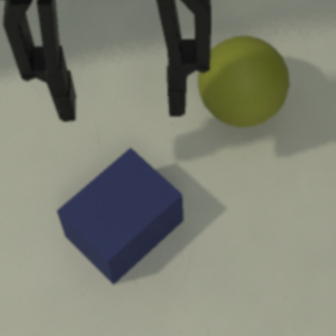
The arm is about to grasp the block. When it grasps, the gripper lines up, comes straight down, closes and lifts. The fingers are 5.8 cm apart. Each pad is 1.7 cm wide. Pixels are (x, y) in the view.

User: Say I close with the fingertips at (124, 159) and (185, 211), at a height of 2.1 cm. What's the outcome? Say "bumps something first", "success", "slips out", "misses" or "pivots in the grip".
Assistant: success
